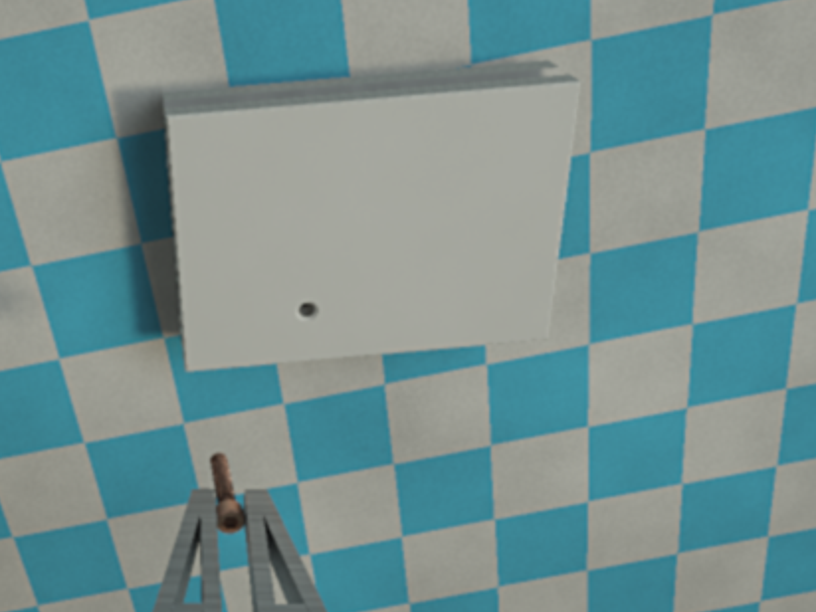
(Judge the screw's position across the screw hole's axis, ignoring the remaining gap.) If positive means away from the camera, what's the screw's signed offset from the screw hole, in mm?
+1 mm

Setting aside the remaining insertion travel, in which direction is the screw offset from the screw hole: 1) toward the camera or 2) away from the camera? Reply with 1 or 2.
2

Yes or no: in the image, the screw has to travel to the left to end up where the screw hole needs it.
No

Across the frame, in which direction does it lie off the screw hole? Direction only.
left

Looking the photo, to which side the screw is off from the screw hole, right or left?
Left

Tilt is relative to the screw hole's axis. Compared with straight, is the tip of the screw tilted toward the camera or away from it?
The tip is tilted 3° away from the camera.

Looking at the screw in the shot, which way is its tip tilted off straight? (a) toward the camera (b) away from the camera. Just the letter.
b

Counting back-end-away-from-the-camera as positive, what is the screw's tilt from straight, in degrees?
-3 degrees
